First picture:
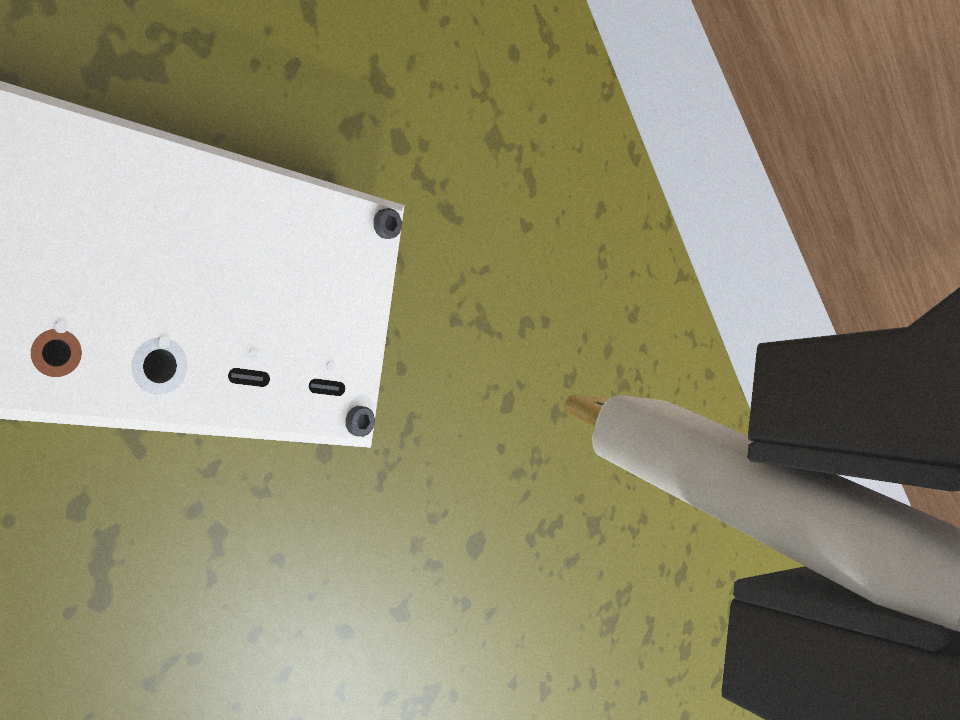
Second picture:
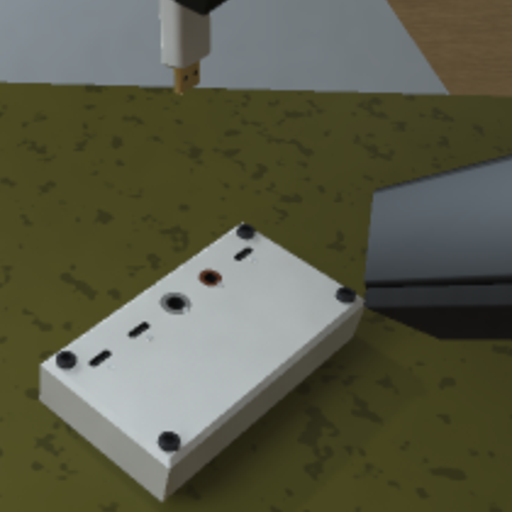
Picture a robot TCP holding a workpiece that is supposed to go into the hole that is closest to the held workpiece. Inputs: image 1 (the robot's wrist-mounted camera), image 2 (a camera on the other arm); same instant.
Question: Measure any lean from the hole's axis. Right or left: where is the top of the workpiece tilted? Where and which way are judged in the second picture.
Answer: left

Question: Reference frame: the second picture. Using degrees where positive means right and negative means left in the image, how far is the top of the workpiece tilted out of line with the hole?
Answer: -10°

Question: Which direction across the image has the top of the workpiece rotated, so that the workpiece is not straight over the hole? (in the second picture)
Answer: Left

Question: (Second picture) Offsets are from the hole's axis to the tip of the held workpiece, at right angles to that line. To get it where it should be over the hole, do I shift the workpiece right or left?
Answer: left

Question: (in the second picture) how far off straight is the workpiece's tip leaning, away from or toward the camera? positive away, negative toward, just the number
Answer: -10°

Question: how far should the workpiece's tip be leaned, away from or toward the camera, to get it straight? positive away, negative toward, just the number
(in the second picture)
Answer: +10°
